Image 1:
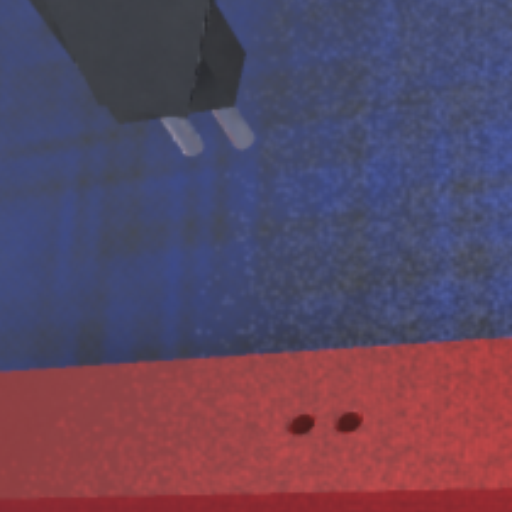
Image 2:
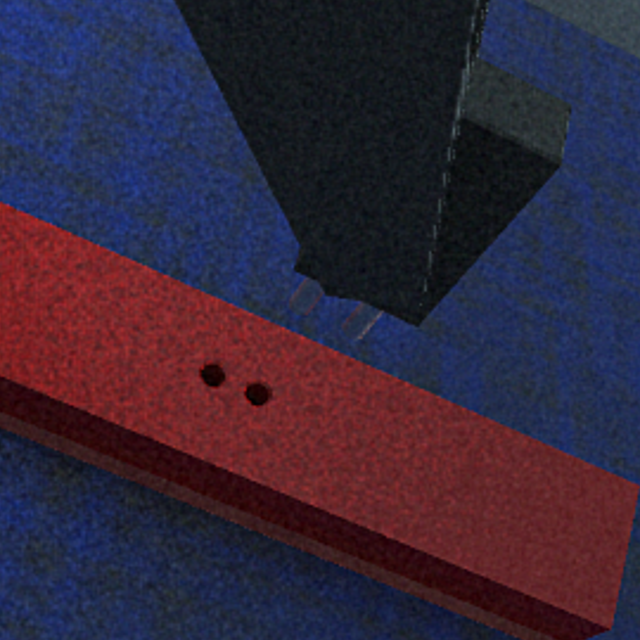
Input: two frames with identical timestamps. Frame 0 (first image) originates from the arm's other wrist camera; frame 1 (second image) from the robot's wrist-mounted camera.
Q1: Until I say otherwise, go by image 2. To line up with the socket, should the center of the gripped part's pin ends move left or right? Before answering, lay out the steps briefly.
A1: Tip at [326, 317], socket at [236, 383]
Gap along the axis ≈ 32.6 mm
Pushed straight in, it lands at [215, 435]
Its miss has a component of 17.9 px left
Scale that way ≈ 9.38 px/mm
Offset = 17.9 / 9.38 = 1.9 mm
Answer: Right
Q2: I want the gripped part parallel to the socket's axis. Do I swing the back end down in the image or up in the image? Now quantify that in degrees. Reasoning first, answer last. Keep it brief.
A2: Tip at [326, 317]
30 mm back along its center line: [491, 109]
If it were straight, that would be at [478, 156]
The difference has a component of 53.1 px up in the image
At about 12.45 px/mm, that's 53.1 / 12.45 = 4.3 mm
Its back end leans asin(4.3 / 30) = 8° that way, so its tip points down in the image
Answer: Down, 8°
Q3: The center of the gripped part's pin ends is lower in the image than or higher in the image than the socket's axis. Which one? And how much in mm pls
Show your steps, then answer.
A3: Tip at [326, 317], socket at [236, 383]
Gap along the axis ≈ 32.6 mm
Pushed straight in, it lands at [215, 435]
Its miss has a component of 54.1 px down in the image
Scale that way ≈ 9.07 px/mm
Offset = 54.1 / 9.07 = 6.0 mm
Answer: Lower, 6.0 mm
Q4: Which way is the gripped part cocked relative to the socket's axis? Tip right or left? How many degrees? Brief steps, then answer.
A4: Tip at [326, 317]
30 mm back along its center line: [491, 109]
If it were straight, that would be at [478, 156]
The difference has a component of 16.1 px right
At about 13.29 px/mm, that's 16.1 / 13.29 = 1.2 mm
Its back end leans asin(1.2 / 30) = 2° that way, so its tip points left
Answer: Left, 2°
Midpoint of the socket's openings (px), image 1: [324, 421]
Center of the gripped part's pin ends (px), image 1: [218, 144]
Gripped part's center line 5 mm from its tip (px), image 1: [195, 109]
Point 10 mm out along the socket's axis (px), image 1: [289, 357]
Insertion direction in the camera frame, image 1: [0.39, 0.73, 0.56]
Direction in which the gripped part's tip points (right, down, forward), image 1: [0.42, 0.62, 0.66]
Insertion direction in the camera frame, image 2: [-0.40, 0.38, 0.84]
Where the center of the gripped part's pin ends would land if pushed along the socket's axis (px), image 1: [337, 371]
